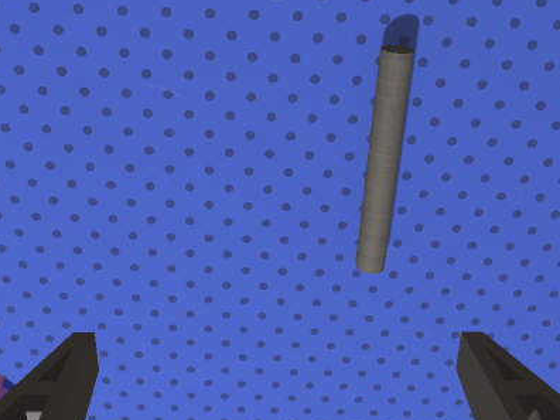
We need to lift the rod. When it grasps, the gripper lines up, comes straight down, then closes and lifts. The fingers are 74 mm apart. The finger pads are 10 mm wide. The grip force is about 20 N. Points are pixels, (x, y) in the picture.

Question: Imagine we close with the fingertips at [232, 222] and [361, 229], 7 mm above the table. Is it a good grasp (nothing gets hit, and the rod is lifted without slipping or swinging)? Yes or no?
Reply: No
